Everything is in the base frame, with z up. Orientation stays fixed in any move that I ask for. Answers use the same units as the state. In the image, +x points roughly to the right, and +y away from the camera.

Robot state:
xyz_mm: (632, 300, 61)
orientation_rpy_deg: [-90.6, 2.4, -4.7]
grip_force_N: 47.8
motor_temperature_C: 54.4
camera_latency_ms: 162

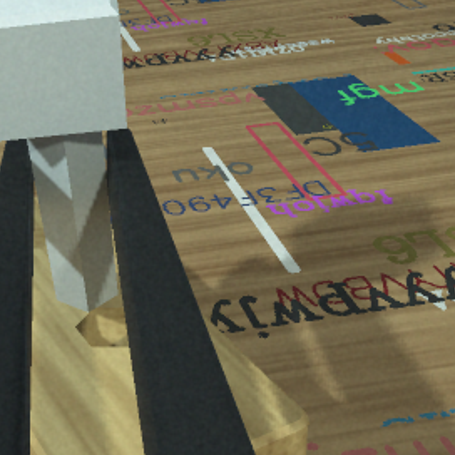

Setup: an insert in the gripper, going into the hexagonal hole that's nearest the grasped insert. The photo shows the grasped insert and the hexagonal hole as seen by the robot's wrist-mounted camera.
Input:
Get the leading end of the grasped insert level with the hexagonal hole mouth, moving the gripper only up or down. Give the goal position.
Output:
(632, 300, 54)
